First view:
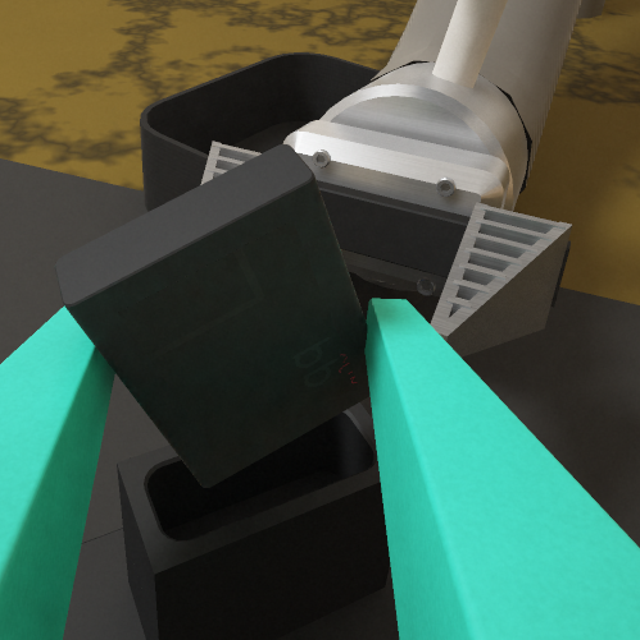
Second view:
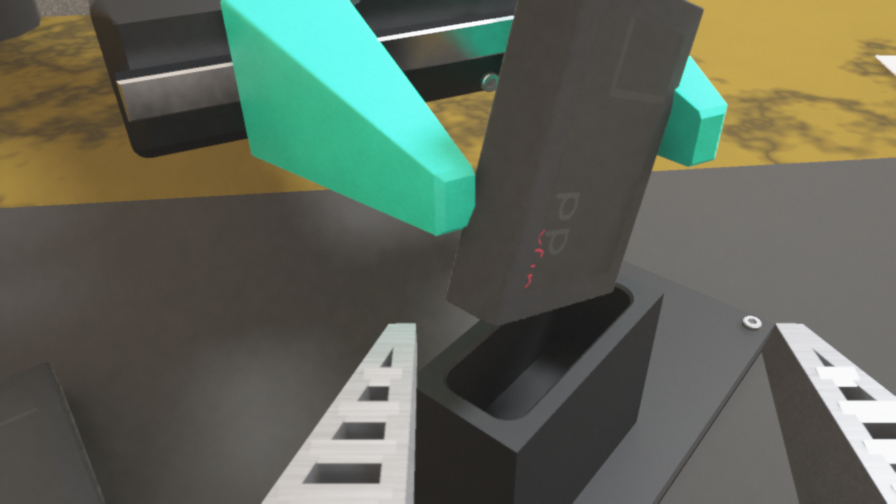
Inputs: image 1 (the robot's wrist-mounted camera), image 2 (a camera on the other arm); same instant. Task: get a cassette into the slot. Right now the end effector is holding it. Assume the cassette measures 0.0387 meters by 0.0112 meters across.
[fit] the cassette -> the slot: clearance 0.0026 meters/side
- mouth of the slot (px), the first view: (264, 466)
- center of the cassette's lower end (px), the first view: (286, 414)
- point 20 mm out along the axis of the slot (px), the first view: (268, 392)
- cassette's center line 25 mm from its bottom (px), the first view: (244, 335)
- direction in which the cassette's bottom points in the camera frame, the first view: [0.30, 0.73, 0.61]
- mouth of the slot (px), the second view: (544, 333)
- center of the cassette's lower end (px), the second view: (536, 294)
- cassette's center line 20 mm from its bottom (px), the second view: (567, 186)
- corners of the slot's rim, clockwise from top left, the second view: (436, 379), (569, 263), (638, 294), (511, 425)
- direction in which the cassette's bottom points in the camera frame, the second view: [-0.22, 0.92, 0.31]
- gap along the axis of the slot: 12 mm
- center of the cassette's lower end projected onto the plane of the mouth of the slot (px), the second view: (532, 346)
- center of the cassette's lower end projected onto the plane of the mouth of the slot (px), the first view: (283, 458)

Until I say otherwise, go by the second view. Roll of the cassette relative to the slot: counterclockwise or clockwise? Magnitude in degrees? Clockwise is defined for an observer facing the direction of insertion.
4 deg clockwise

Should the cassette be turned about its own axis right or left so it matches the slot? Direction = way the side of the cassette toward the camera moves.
right

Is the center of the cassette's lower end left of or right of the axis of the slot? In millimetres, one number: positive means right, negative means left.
-2

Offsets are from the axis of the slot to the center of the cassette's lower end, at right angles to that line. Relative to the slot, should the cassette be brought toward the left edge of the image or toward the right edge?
It should be brought toward the right edge.

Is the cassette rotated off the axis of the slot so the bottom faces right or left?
left

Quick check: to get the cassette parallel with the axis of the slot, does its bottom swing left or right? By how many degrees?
11 deg right

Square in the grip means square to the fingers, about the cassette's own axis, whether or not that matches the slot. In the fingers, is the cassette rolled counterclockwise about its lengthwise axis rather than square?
yes

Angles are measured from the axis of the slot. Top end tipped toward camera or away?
away

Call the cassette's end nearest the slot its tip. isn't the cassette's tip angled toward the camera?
yes

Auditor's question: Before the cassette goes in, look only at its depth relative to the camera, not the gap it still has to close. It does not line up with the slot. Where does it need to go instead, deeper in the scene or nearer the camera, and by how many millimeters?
Deeper in the scene, 4 mm

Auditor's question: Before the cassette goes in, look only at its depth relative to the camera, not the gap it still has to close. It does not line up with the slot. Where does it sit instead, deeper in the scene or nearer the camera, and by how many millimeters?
Nearer the camera, 4 mm
